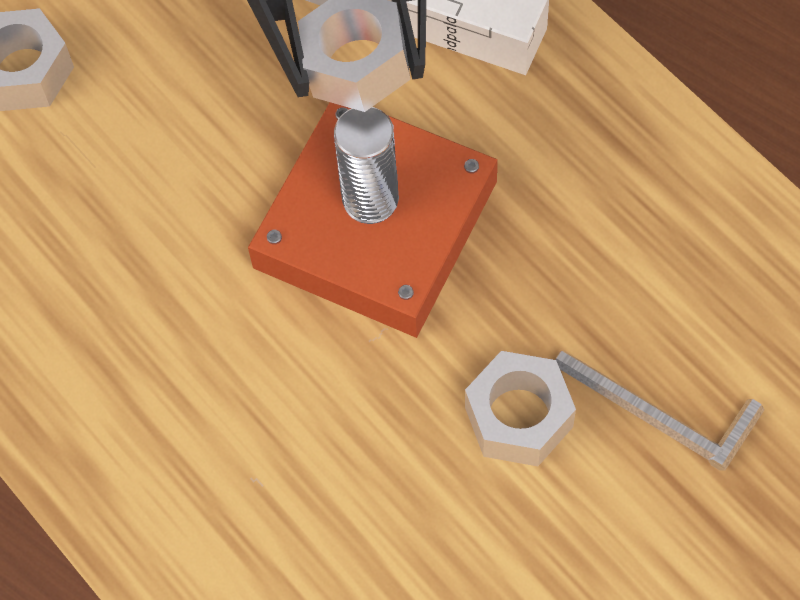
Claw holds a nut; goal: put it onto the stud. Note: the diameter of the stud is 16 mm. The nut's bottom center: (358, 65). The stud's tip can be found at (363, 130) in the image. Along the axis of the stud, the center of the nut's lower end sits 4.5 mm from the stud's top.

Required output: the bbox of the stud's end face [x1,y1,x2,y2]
[335, 106, 391, 155]
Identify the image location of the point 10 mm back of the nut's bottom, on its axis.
(352, 43)
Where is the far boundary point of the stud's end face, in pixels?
(361, 106)
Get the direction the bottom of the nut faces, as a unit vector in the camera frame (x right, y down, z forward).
[0.15, 0.46, 0.87]
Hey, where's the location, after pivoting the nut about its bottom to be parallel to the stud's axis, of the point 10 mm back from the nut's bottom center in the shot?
(356, 45)
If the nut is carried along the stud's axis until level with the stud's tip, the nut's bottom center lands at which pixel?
(359, 74)
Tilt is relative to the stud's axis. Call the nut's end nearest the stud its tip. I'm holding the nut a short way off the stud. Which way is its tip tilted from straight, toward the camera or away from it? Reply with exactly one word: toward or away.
toward
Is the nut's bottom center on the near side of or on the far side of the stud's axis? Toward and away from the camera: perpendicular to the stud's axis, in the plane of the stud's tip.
far side
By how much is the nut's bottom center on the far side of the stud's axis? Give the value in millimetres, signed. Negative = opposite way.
16.9
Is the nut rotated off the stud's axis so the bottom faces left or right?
right
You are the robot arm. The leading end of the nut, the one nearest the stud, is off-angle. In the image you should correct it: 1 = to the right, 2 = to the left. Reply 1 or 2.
2
